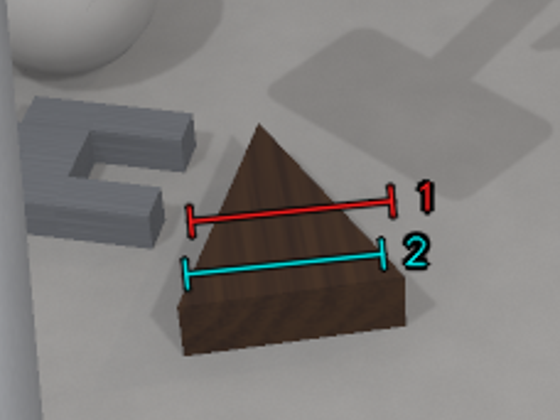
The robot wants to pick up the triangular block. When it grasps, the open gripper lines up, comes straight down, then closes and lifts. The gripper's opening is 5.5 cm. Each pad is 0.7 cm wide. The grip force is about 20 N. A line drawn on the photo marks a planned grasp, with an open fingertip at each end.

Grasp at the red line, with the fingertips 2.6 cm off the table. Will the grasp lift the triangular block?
No
